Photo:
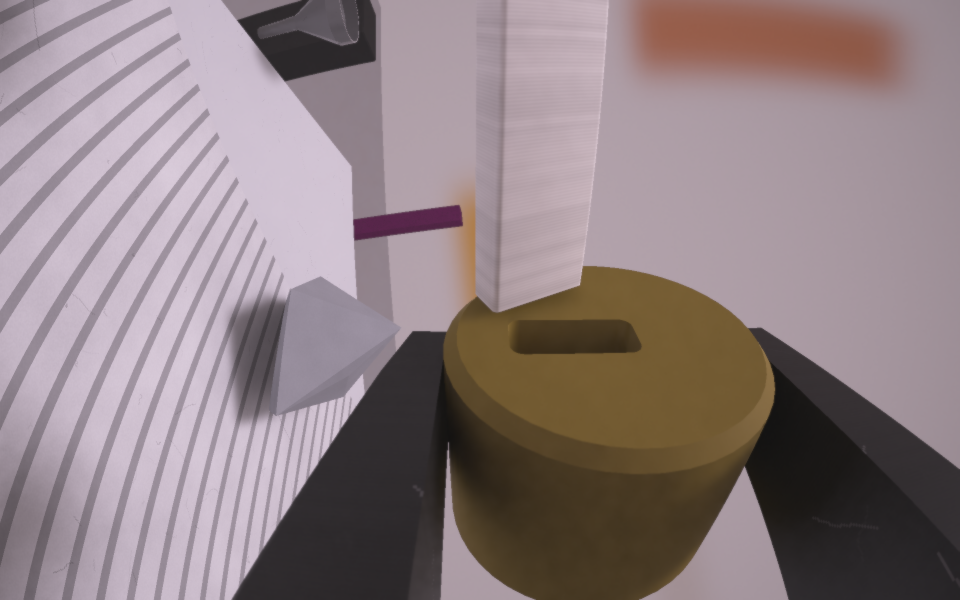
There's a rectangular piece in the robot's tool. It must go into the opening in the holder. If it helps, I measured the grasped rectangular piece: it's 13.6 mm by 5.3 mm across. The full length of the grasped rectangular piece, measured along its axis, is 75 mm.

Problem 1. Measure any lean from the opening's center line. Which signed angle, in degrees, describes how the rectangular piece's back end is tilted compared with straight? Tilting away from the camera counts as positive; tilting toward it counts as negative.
-5.5°

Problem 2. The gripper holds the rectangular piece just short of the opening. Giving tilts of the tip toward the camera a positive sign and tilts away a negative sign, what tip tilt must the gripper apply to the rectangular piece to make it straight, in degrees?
+5.5°

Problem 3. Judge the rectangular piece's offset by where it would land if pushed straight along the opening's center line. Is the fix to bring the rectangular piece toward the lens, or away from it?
Toward the lens, 7.6 mm.

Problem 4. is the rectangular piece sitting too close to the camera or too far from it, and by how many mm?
too far from the camera, 7.6 mm

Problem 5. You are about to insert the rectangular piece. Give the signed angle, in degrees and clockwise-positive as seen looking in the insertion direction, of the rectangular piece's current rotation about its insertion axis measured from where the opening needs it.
-29.2°

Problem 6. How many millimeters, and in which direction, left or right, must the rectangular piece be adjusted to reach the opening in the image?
6.1 mm, right

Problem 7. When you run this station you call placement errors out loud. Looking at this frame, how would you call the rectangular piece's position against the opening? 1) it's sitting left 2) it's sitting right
1
